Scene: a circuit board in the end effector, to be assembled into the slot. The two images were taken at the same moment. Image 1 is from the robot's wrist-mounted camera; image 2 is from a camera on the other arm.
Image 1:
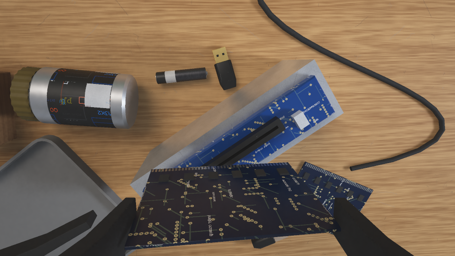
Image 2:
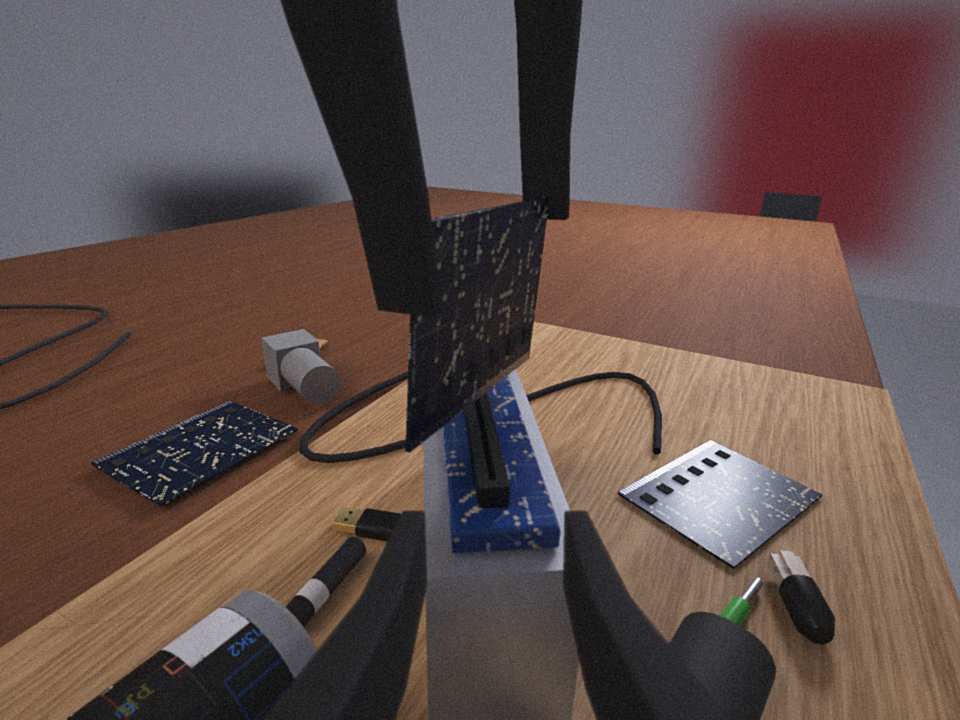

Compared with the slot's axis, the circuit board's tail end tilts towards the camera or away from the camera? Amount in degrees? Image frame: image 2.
0 degrees

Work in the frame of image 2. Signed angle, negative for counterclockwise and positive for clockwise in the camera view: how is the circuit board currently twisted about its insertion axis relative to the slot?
34°

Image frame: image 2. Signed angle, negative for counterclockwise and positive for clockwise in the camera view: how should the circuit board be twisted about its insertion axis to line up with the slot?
-34°

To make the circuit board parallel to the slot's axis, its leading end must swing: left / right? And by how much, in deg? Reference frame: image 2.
right, 3 degrees

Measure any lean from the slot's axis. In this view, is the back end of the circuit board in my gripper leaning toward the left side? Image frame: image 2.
No

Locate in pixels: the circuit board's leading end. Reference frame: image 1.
[221, 166]

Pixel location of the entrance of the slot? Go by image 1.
[221, 164]

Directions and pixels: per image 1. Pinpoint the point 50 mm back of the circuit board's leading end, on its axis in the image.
[233, 214]

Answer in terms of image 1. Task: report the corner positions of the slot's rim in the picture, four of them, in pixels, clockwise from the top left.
[168, 197], [274, 126], [276, 129], [170, 200]

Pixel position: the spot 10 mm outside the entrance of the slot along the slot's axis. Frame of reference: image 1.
[222, 170]

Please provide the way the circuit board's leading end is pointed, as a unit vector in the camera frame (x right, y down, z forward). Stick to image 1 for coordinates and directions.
[-0.12, -0.30, 0.95]

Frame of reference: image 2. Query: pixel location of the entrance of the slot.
[478, 406]

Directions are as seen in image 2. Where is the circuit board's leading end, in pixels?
[478, 396]

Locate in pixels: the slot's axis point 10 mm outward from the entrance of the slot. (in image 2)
[478, 381]

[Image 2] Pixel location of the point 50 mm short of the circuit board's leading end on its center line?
[491, 256]

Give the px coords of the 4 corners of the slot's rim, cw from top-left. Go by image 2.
[466, 358], [470, 358], [495, 476], [488, 476]

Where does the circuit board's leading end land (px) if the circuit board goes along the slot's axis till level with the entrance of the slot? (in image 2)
[478, 406]

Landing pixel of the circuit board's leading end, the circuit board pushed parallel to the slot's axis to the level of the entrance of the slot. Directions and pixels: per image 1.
[221, 164]
